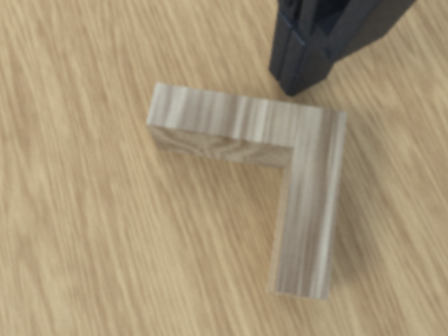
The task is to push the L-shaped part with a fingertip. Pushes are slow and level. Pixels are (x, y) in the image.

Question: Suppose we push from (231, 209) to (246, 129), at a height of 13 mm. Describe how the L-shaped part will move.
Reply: It slides, and turns clockwise by about 20° (seen from above).
